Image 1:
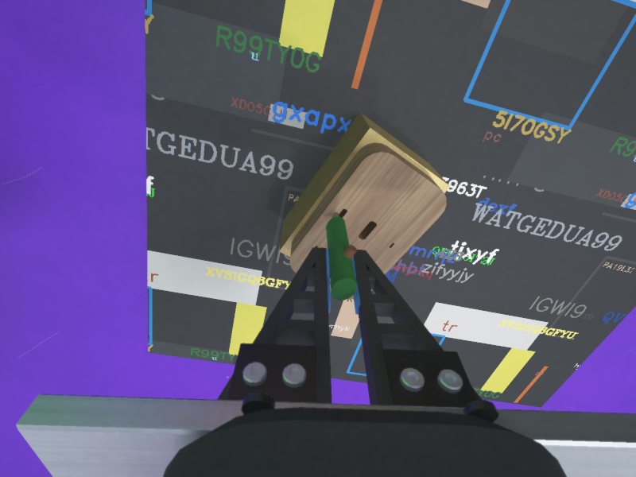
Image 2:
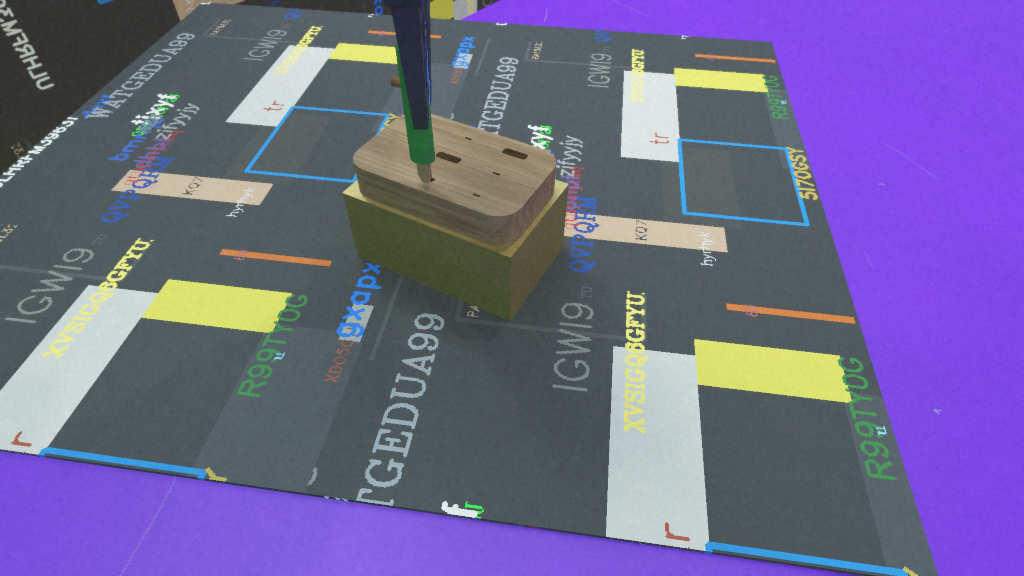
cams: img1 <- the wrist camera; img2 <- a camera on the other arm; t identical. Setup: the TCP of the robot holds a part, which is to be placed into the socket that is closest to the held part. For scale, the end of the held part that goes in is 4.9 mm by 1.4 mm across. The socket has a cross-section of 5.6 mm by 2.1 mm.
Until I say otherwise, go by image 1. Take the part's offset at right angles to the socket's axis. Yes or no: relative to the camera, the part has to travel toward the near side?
No

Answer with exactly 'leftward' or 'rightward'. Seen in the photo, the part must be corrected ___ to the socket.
rightward

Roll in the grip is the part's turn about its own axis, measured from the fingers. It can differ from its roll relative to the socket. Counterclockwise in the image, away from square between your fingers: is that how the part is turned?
No

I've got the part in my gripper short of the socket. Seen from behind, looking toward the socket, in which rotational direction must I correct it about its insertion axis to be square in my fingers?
Counter-clockwise

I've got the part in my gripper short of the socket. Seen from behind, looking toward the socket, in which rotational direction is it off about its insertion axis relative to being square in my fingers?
Clockwise
